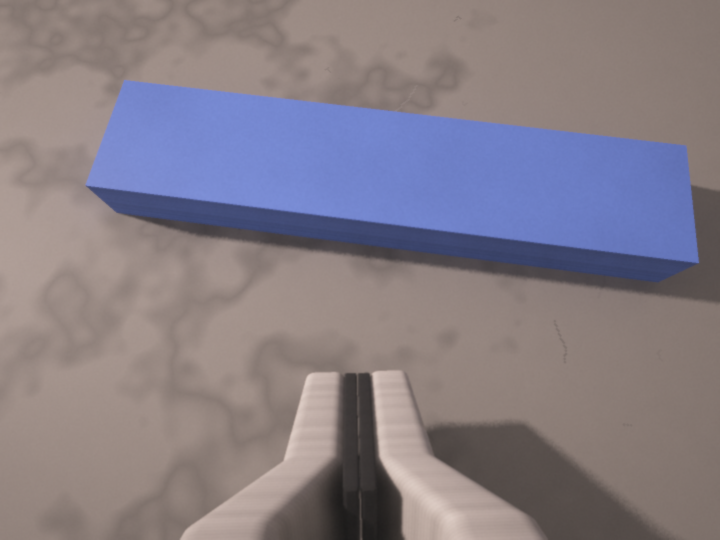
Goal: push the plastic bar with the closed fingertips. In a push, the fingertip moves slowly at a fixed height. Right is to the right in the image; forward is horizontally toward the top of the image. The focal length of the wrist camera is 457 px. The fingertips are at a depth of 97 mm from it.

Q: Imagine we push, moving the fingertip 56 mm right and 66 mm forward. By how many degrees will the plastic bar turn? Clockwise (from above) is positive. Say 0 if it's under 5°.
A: -23
